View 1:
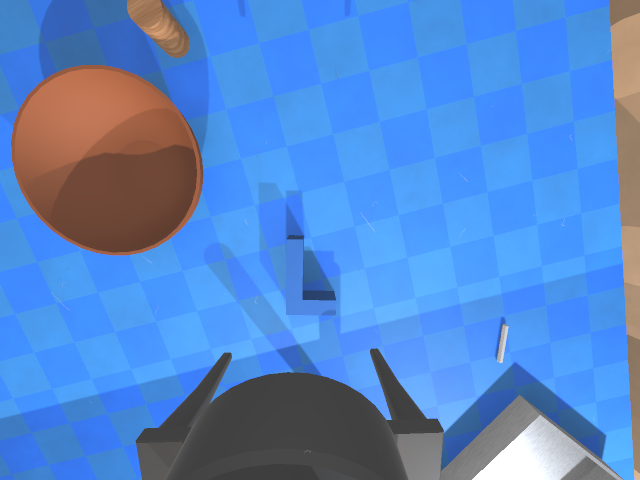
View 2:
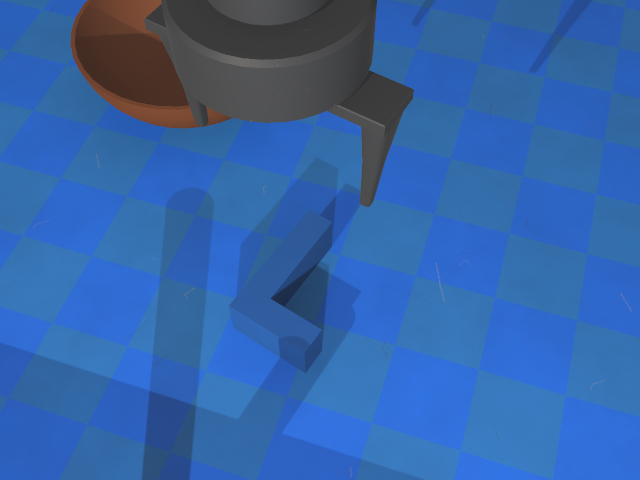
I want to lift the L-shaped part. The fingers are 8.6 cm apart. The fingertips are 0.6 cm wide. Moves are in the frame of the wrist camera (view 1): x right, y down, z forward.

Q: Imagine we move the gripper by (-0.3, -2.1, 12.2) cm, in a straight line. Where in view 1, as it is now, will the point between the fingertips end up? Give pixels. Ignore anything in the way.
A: (306, 285)

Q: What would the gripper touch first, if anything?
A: Nothing
